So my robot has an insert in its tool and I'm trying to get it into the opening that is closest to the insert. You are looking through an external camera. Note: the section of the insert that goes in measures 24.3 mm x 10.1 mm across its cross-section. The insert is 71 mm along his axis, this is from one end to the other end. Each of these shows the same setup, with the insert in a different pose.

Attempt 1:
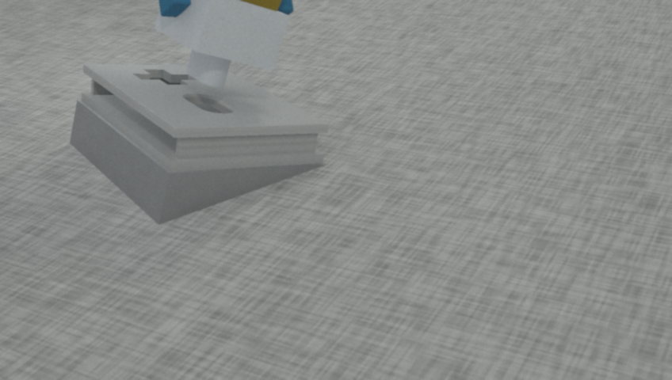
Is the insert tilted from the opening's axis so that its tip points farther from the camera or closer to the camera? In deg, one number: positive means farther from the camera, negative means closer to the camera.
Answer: -4.9

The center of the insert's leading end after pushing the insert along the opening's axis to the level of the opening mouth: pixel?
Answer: (201, 99)

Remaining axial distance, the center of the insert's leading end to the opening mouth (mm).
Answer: 8.1 mm

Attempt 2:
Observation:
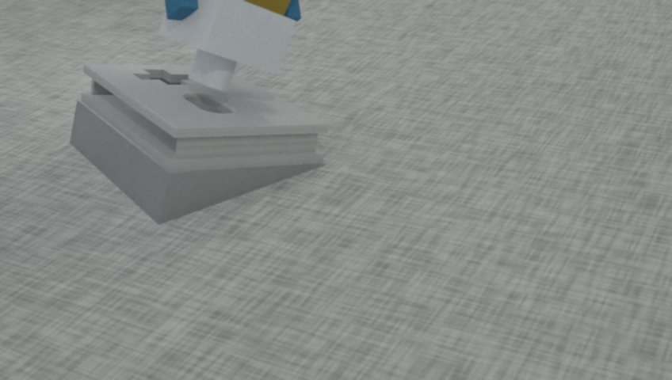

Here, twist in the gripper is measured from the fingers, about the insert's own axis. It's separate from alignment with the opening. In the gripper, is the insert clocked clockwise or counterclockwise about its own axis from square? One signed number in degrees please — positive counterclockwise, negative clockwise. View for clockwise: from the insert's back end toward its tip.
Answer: +0.4

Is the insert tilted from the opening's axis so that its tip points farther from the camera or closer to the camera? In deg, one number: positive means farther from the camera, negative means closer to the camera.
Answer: -10.5

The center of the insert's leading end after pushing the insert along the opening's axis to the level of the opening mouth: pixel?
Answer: (205, 101)

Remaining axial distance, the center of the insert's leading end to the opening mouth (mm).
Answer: 6.8 mm

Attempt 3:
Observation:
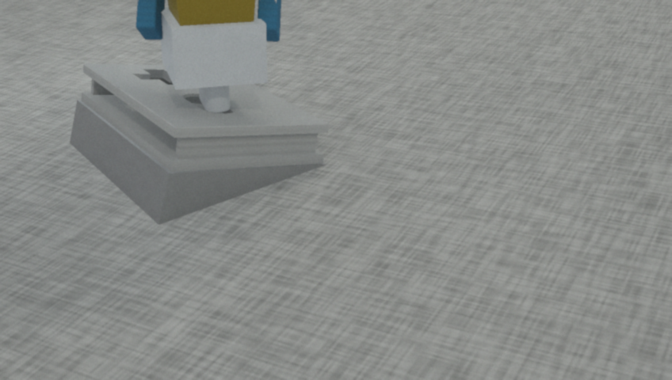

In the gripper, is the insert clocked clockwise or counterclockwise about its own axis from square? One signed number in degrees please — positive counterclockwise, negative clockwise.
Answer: +19.7

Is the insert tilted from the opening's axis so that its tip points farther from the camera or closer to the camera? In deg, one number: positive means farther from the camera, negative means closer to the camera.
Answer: +2.9

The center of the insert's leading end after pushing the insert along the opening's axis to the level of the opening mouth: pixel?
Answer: (214, 106)

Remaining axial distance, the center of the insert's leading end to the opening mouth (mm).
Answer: 1.1 mm

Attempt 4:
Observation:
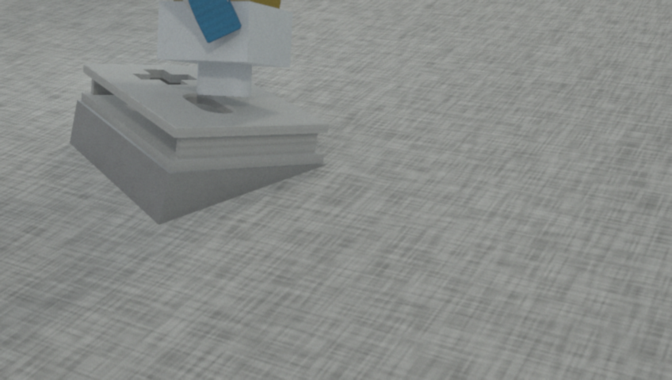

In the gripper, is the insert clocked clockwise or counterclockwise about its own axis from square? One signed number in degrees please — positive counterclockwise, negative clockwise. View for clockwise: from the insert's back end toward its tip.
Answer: -27.4

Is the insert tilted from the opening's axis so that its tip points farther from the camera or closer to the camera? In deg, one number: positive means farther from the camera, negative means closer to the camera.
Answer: -13.9

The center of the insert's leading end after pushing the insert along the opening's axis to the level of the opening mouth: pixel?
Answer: (222, 104)

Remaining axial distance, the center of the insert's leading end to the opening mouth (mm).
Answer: 3.8 mm

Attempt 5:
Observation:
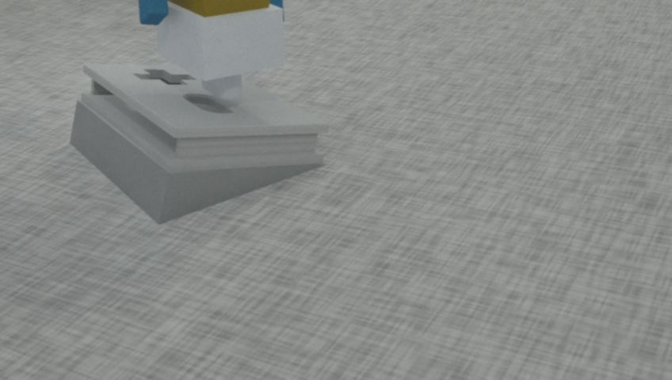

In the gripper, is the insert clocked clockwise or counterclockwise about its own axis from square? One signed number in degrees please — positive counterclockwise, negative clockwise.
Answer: +8.2

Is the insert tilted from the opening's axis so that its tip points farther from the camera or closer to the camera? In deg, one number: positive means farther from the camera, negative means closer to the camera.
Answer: +5.4

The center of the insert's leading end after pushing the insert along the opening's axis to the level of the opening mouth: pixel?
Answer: (220, 103)

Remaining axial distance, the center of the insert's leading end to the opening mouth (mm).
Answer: 5.2 mm

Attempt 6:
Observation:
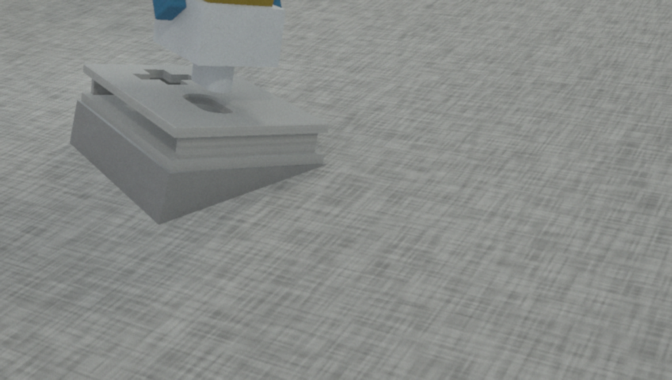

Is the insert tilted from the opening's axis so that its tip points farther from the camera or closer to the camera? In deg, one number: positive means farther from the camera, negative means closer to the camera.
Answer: 0.0

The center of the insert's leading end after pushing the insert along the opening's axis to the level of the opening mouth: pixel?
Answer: (209, 103)

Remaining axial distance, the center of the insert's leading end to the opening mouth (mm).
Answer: 7.4 mm
